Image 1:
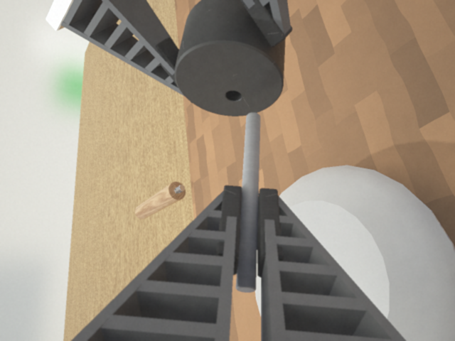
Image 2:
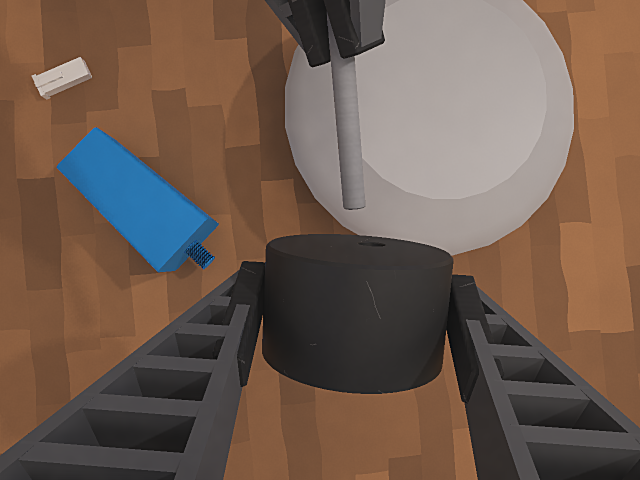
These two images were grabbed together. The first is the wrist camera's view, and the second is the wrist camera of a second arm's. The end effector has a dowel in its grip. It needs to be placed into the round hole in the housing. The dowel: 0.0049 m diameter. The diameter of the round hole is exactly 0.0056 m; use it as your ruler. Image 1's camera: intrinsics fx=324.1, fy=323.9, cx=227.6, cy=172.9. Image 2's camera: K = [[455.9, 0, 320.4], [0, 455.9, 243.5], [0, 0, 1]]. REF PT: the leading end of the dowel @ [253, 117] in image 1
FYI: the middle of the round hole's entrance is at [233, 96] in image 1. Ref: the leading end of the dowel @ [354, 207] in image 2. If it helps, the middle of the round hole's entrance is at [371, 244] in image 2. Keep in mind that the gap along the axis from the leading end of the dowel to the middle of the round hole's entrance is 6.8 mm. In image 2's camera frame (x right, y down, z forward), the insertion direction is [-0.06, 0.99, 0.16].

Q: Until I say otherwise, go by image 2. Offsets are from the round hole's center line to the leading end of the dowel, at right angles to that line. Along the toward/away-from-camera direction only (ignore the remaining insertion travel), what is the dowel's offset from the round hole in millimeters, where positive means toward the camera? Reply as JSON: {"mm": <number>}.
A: {"mm": -6.6}
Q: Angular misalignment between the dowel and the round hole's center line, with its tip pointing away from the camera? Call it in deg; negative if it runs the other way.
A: 6
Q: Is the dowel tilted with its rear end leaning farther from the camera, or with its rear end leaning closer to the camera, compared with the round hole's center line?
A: closer
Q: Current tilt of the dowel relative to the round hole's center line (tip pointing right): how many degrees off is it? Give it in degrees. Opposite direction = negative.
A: 8
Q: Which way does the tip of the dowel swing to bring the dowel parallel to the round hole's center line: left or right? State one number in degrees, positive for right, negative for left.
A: -8
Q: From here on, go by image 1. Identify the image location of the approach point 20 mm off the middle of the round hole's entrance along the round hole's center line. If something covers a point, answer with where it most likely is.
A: [227, 145]
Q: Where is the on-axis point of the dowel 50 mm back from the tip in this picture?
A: [247, 257]
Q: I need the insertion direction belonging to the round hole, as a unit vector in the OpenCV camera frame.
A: [0.11, -0.90, 0.42]
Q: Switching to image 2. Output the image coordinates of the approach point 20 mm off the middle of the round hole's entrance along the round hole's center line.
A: [378, 145]
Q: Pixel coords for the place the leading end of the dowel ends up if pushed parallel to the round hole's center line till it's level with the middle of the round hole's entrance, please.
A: [352, 238]
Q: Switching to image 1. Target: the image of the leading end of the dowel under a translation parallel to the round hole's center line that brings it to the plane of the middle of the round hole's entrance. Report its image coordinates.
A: [254, 101]
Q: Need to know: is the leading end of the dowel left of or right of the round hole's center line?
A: right
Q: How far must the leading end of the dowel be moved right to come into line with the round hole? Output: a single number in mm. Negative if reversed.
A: -7.6
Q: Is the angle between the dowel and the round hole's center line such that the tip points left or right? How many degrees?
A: left, 1°
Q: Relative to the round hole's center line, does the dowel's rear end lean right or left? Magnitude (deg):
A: right, 1°
